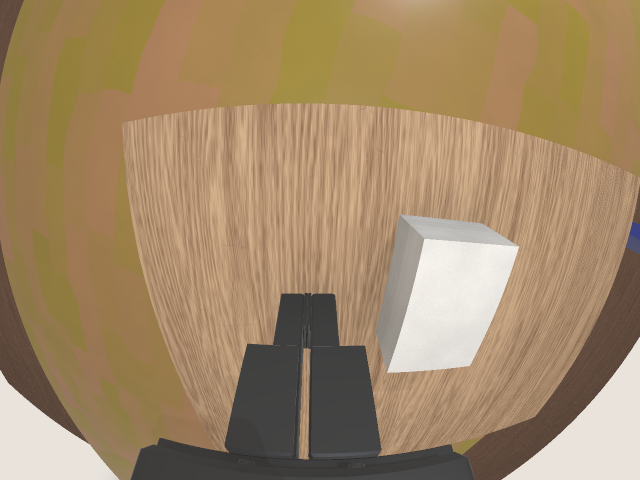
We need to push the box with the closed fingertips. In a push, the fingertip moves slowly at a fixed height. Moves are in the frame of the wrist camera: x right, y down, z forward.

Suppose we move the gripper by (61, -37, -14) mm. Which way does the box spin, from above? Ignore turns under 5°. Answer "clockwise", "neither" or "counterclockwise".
clockwise
